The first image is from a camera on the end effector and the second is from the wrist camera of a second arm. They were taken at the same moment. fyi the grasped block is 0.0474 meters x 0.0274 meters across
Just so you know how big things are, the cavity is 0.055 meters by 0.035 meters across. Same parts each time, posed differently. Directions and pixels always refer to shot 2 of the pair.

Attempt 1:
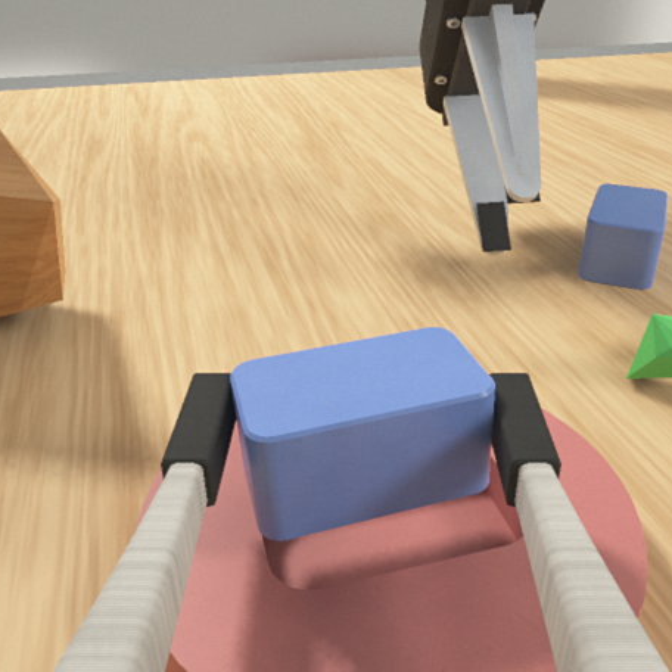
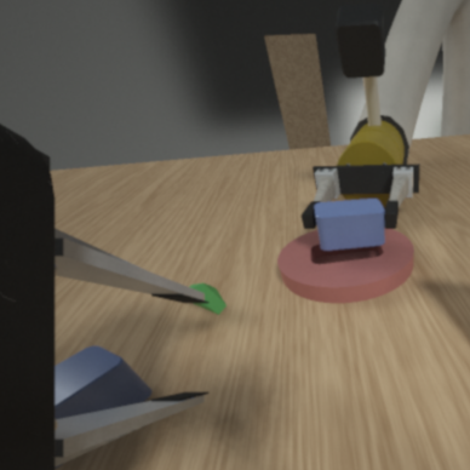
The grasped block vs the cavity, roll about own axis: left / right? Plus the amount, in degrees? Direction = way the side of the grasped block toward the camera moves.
0.6 deg right

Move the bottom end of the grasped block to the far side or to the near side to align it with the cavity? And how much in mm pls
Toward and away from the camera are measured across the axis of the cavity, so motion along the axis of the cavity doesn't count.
1.5 mm to the far side

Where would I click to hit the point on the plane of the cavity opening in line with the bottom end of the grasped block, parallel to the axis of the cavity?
x=353, y=250

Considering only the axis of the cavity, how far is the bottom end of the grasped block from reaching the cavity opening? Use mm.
8.2 mm

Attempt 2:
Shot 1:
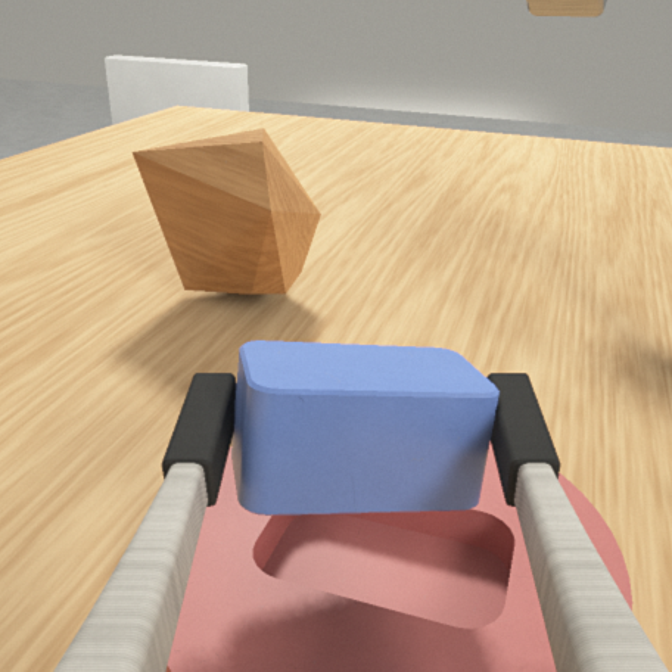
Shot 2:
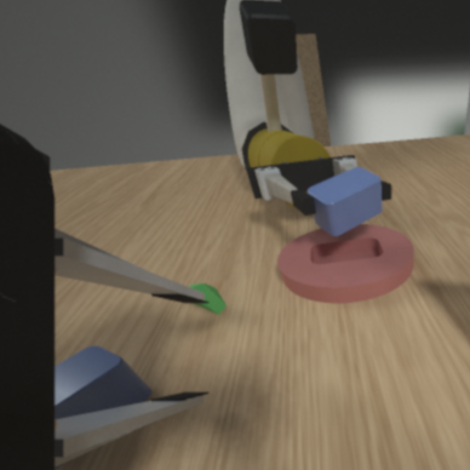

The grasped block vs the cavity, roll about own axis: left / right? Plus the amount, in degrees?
30.4 deg right

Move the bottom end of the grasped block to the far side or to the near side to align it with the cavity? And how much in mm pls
8.0 mm to the near side

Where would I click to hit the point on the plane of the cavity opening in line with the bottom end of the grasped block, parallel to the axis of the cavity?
x=352, y=245

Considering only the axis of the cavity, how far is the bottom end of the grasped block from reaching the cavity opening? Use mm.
22.2 mm

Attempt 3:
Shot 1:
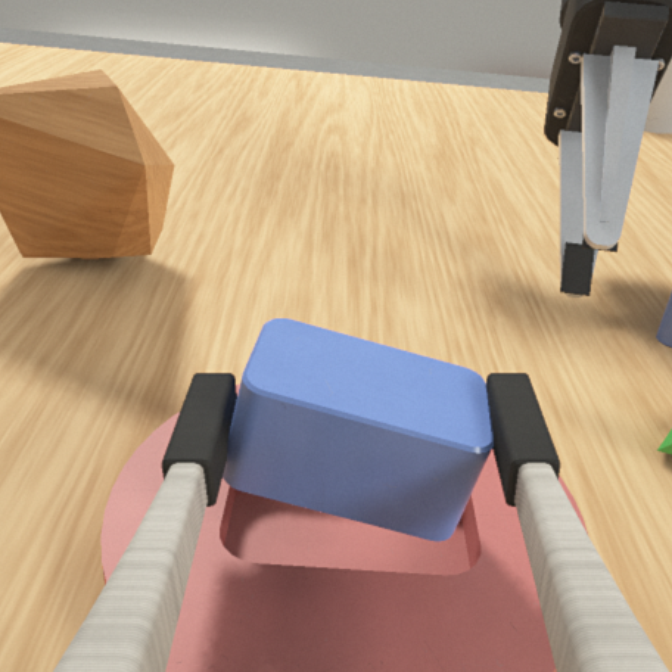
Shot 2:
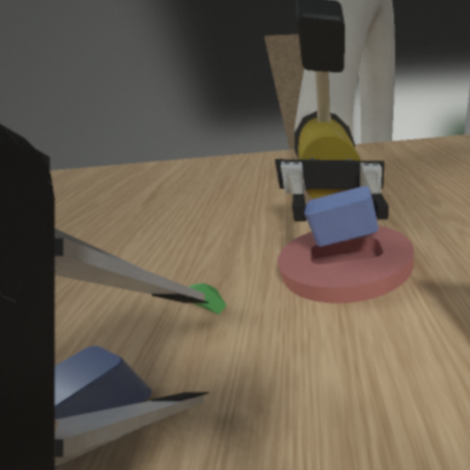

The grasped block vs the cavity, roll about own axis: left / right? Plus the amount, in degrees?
5.2 deg left

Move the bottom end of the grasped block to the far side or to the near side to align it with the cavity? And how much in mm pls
3.2 mm to the near side

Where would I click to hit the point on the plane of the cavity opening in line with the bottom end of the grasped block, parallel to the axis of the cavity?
x=349, y=248

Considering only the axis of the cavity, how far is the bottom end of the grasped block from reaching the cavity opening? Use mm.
12.6 mm
